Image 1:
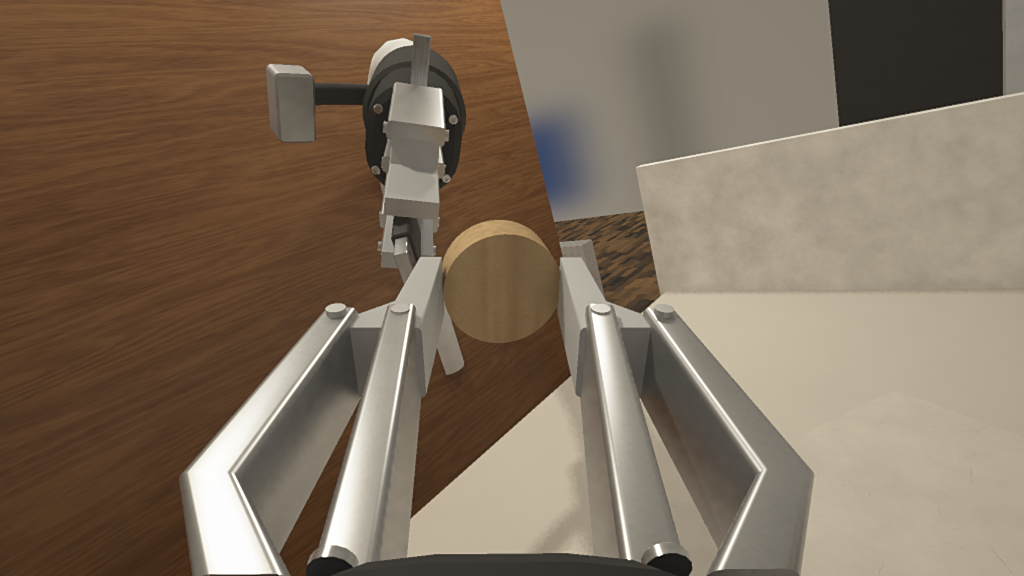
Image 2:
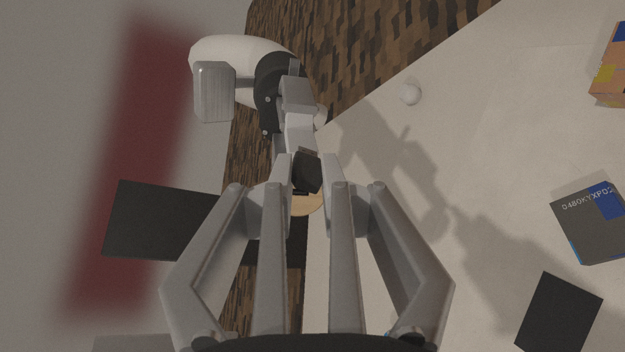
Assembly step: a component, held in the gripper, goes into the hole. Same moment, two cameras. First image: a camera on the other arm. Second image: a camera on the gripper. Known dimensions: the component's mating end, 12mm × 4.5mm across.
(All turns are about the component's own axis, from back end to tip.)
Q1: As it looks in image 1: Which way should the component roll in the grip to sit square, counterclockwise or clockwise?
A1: clockwise
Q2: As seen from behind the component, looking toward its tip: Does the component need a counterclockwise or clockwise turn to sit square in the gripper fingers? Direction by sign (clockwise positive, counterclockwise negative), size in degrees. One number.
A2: -20
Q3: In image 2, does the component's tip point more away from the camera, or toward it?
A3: away
